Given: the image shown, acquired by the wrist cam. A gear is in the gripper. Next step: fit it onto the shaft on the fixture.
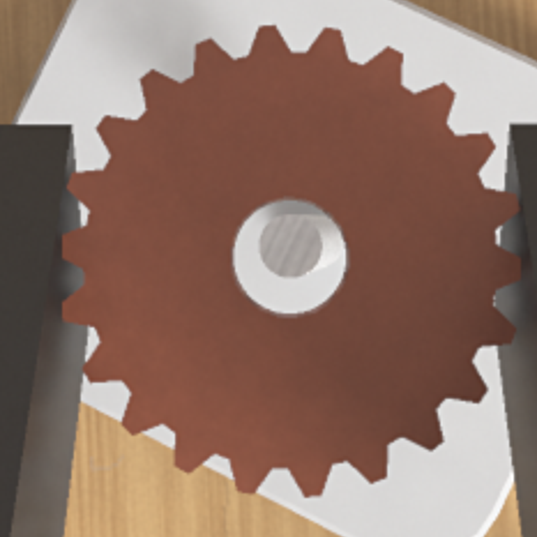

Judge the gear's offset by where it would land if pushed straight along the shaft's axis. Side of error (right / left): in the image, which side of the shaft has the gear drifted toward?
Right
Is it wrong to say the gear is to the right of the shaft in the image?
No
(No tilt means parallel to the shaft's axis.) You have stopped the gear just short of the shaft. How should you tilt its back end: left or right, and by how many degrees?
Left, 4.6°
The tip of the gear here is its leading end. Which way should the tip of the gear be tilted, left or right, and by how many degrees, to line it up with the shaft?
Right, 4.6 degrees
